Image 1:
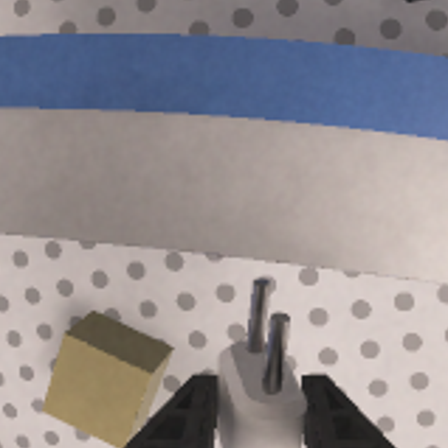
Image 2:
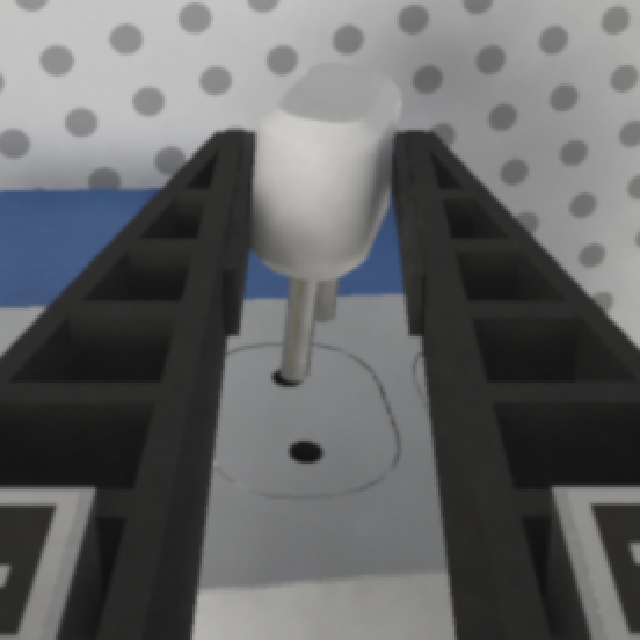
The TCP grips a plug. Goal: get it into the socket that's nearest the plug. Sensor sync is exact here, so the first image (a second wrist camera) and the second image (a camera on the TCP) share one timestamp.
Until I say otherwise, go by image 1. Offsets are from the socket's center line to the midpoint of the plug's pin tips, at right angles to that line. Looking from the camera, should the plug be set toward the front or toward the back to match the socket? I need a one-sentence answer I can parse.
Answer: It should be set toward the back.
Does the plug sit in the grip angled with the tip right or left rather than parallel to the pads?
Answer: right
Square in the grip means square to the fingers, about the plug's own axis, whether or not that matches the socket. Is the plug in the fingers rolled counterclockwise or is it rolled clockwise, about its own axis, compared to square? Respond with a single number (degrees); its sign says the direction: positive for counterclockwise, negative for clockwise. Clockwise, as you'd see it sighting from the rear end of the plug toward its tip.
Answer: -12
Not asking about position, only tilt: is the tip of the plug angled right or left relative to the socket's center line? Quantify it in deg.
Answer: 2° right
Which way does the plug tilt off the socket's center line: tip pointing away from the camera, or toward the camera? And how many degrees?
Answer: 5° toward
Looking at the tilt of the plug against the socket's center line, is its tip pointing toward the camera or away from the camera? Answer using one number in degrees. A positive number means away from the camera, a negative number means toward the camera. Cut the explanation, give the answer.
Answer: -5
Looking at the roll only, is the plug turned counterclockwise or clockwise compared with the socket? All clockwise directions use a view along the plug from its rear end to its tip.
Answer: clockwise
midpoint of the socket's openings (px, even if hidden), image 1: [280, 222]
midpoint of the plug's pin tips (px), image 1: [270, 297]
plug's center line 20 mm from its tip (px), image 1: [261, 375]
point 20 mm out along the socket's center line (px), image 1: [273, 307]
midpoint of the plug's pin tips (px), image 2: [308, 345]
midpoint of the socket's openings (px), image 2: [296, 413]
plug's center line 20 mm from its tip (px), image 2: [321, 226]
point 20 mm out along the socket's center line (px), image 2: [304, 309]
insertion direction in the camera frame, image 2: [-0.08, 0.92, 0.39]
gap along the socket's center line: 16.3 mm
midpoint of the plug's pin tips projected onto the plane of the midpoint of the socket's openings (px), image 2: [301, 430]
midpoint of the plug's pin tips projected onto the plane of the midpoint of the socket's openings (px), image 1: [277, 225]
